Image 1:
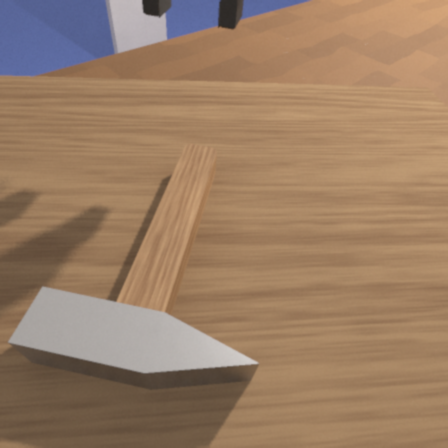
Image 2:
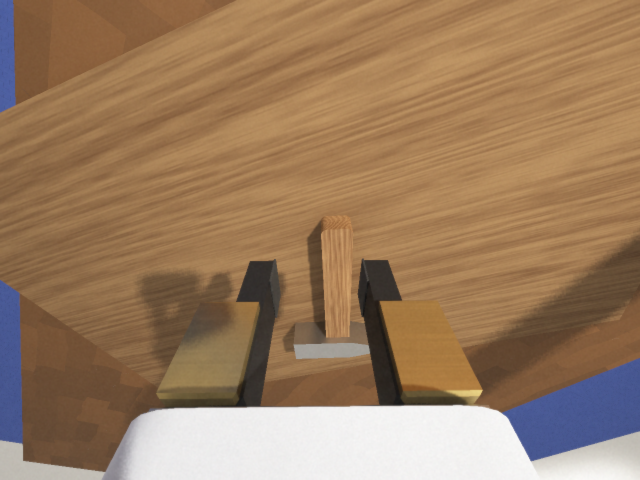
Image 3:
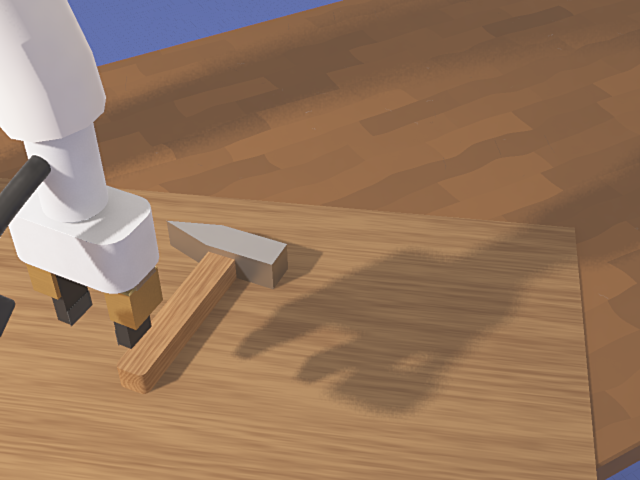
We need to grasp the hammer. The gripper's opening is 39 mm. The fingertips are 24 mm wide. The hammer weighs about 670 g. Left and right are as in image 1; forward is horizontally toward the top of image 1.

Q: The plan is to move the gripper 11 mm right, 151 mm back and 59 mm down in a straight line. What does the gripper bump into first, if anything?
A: Nothing
